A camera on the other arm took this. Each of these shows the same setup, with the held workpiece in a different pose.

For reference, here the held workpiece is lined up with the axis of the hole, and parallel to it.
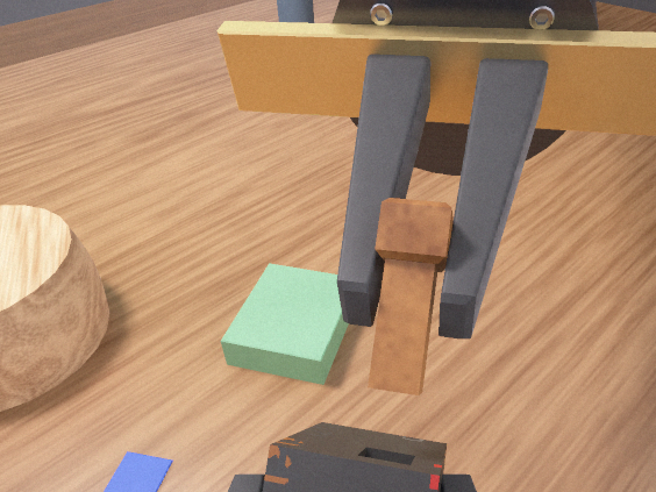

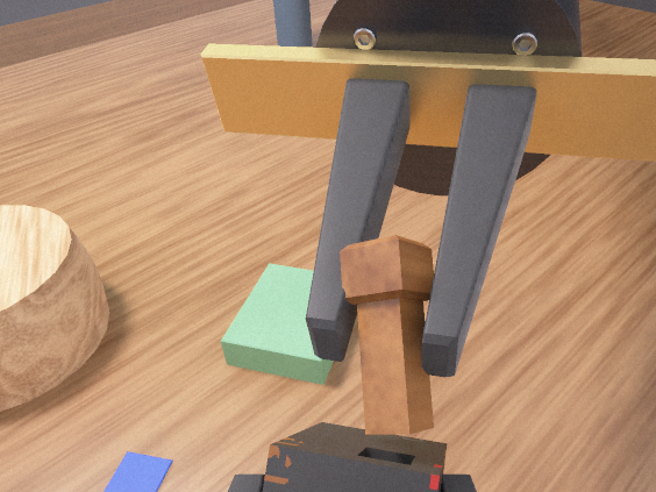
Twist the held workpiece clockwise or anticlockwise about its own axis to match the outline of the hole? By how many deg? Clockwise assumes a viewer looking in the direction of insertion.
anticlockwise, 24°
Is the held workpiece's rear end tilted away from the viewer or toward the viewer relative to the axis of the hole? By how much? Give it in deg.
away, 1°
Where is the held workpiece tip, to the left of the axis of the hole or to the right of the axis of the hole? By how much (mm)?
right, 1.4 mm
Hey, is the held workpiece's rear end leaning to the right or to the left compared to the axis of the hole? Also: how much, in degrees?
left, 12°
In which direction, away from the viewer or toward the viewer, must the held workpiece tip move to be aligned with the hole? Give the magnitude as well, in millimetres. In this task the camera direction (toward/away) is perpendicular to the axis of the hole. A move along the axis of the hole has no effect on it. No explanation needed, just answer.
away, 0.5 mm
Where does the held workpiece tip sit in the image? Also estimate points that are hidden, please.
(400, 430)

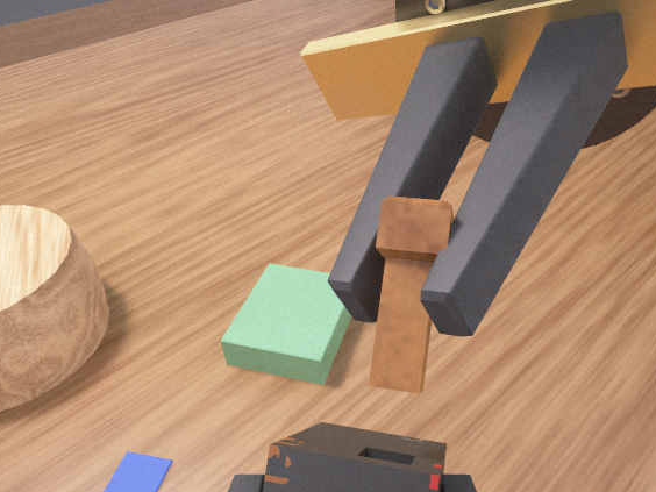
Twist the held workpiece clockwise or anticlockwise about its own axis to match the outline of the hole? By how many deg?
0°
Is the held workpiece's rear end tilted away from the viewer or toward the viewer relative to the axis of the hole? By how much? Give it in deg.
0°
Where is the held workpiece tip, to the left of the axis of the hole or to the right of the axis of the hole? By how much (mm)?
right, 0.1 mm
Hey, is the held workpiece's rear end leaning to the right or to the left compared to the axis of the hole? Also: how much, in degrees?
0°
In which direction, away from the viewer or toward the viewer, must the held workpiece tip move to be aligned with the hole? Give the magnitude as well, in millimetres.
0.0 mm
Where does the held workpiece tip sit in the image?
(396, 388)

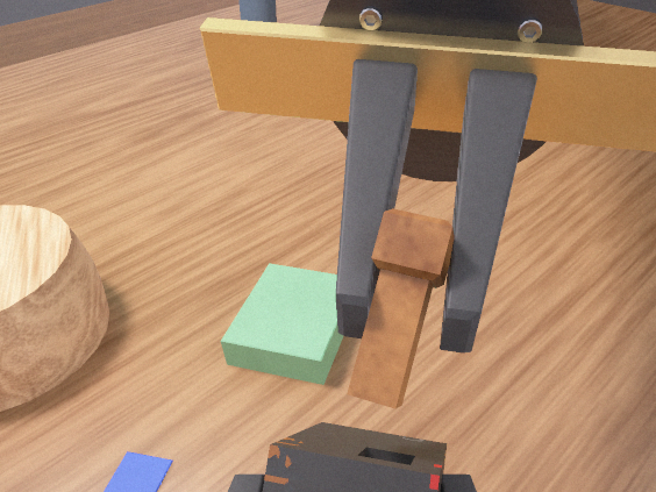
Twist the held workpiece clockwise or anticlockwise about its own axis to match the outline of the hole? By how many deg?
anticlockwise, 1°
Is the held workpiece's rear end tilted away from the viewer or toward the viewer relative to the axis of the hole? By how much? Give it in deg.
toward, 1°
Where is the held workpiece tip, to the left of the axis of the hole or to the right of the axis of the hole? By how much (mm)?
left, 2.9 mm
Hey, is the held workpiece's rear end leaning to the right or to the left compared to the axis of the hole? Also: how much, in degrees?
right, 7°
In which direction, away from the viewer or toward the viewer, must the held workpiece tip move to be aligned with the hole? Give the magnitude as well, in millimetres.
toward, 0.4 mm
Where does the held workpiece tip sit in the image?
(375, 400)

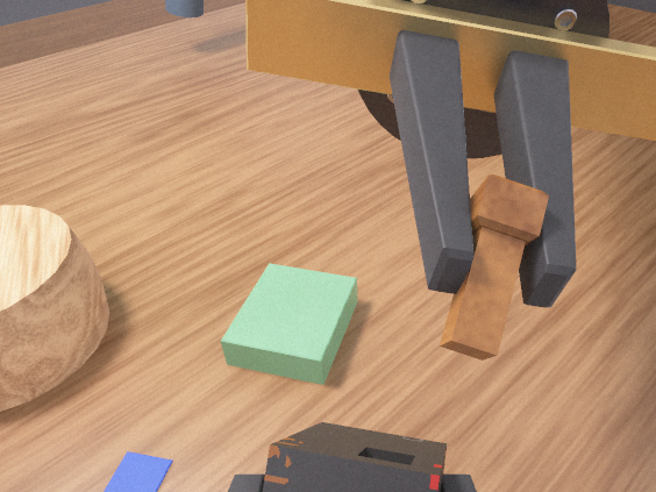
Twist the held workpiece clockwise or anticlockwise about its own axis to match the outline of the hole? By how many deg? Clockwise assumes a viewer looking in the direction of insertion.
clockwise, 15°
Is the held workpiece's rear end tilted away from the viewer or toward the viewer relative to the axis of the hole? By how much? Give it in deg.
away, 10°
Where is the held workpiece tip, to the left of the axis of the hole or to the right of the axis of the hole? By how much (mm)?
right, 10.2 mm
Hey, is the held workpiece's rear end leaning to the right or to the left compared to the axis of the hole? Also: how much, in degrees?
right, 8°
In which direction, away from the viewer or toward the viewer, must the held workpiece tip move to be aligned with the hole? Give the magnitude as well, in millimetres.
toward, 4.7 mm
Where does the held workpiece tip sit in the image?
(467, 350)

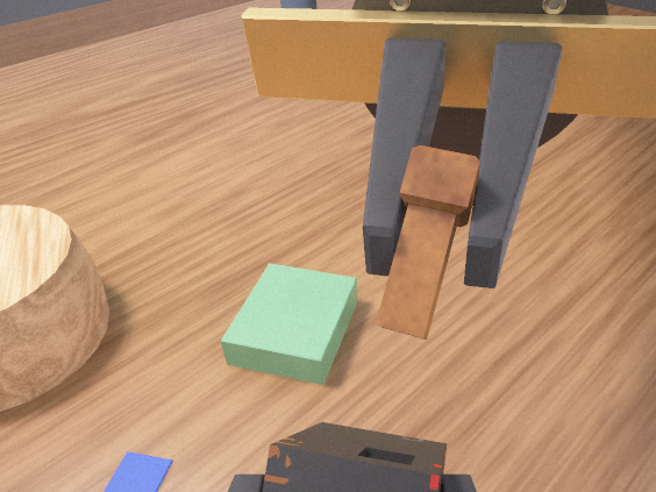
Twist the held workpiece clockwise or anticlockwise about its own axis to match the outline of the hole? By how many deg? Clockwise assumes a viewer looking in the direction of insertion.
0°
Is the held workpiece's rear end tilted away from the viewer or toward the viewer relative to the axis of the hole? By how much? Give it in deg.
toward, 1°
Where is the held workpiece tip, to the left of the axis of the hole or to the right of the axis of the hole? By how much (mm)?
left, 0.2 mm
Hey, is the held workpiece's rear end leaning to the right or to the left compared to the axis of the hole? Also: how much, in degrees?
right, 8°
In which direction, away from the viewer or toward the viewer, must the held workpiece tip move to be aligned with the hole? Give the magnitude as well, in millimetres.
toward, 1.4 mm
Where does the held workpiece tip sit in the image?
(401, 332)

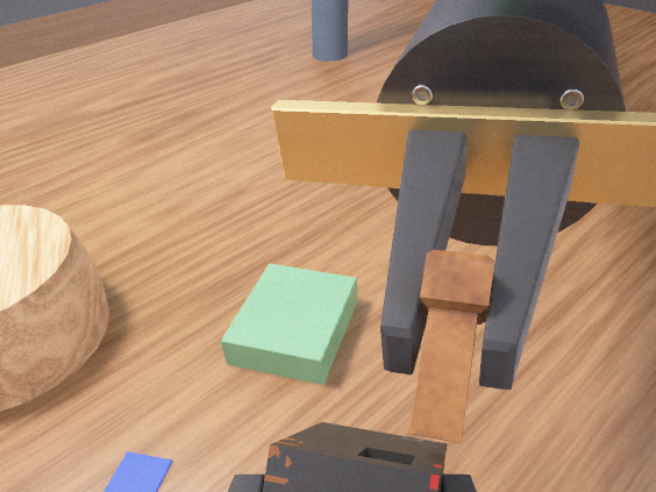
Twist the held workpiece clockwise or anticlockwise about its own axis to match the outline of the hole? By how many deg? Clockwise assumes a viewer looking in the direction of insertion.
anticlockwise, 1°
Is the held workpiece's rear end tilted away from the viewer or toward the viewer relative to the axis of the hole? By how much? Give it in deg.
away, 9°
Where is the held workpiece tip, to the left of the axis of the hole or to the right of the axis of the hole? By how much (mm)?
right, 7.0 mm
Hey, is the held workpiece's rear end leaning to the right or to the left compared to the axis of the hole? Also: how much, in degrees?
right, 1°
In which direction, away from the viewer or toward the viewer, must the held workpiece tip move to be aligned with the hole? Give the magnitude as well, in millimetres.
toward, 1.7 mm
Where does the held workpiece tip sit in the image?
(436, 438)

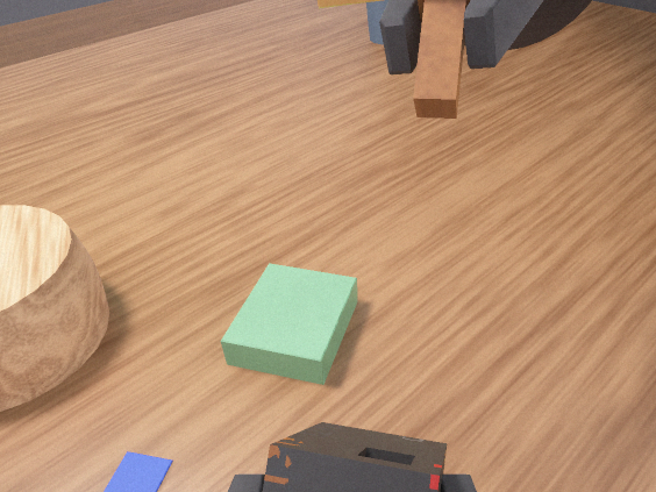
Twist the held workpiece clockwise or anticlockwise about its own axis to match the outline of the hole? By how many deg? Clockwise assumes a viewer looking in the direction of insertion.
0°
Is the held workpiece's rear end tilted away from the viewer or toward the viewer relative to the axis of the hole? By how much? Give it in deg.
away, 2°
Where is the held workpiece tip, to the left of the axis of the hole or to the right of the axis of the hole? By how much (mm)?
right, 0.4 mm
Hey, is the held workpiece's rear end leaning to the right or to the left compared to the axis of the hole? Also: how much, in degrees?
left, 1°
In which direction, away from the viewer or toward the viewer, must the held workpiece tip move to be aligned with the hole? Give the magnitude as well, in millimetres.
toward, 11.7 mm
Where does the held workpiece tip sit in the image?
(435, 108)
